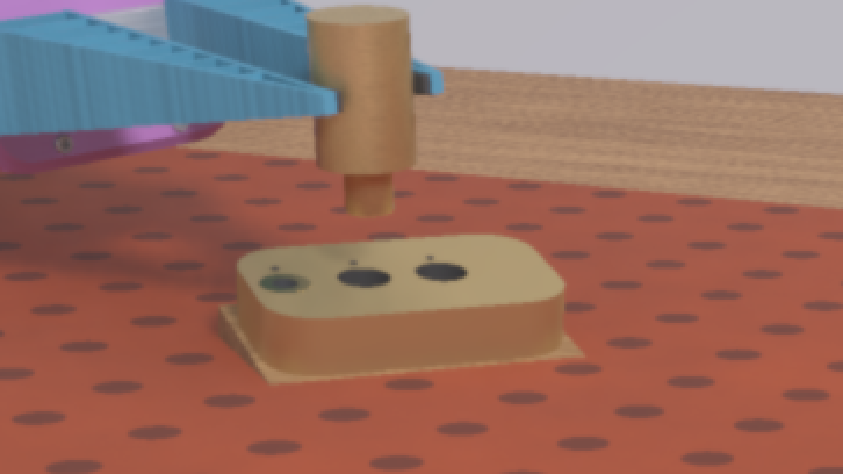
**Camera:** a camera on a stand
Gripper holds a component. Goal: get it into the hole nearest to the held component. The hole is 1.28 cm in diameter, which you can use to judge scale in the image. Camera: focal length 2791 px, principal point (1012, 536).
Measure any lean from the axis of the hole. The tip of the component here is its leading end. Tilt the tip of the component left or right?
Left

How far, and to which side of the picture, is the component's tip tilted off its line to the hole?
4° to the right

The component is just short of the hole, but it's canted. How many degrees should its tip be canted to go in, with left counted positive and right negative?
+4°

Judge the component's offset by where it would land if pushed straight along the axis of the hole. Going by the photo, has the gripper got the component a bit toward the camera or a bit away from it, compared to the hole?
A bit toward the camera, 3 mm.

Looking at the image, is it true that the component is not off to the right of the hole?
No

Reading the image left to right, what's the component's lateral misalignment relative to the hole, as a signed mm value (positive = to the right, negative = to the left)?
+1 mm

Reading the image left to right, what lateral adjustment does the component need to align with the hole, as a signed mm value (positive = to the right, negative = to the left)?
-1 mm

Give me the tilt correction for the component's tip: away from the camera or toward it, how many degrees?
Away from the camera, 6°
